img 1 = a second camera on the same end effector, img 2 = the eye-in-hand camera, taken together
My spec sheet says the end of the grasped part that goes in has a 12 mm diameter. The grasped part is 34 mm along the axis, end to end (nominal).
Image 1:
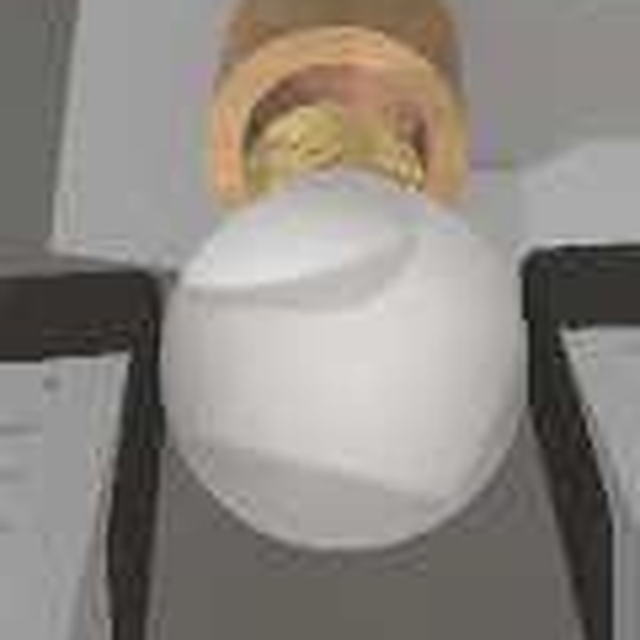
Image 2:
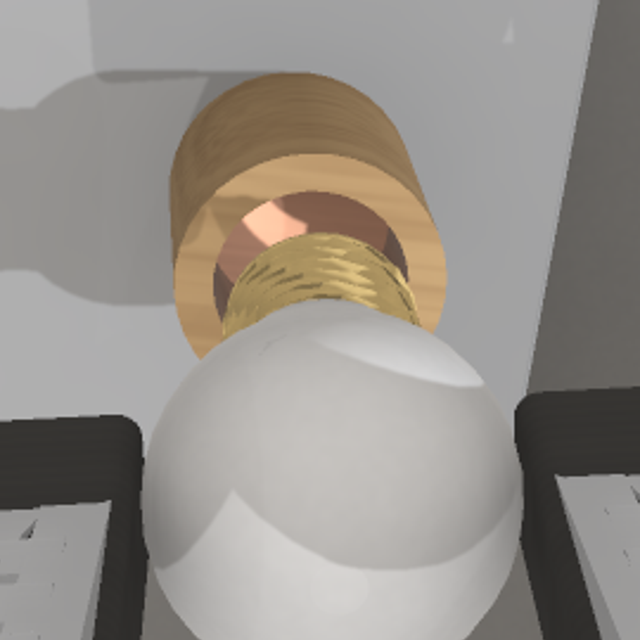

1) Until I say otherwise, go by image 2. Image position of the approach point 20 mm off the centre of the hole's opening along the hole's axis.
[337, 410]

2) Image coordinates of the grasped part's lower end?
[319, 319]

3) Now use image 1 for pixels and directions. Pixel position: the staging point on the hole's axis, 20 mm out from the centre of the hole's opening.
[328, 278]

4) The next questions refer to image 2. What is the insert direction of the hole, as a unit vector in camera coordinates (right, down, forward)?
[-0.12, -0.31, 0.94]

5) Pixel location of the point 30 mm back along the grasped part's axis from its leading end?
[336, 546]

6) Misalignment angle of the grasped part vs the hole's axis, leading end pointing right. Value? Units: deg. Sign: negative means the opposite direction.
2.8

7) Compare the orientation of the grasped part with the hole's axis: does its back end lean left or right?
left

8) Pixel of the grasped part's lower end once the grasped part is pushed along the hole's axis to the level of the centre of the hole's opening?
[312, 283]

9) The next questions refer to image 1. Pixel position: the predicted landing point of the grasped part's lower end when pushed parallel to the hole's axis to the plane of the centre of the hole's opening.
[334, 151]

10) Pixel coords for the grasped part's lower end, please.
[332, 187]

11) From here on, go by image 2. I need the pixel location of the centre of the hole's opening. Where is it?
[311, 284]

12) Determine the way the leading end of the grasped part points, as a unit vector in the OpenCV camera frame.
[-0.07, -0.32, 0.95]

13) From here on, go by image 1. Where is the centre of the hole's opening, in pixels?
[336, 151]

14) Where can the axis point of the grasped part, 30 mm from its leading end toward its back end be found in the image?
[348, 408]

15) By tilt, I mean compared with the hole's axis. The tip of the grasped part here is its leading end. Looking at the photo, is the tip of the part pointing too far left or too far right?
It's pointing too far left.

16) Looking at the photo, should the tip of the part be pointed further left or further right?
It should be pointed further right.

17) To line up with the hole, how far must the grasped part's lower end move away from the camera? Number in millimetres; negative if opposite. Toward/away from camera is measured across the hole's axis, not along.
0.0
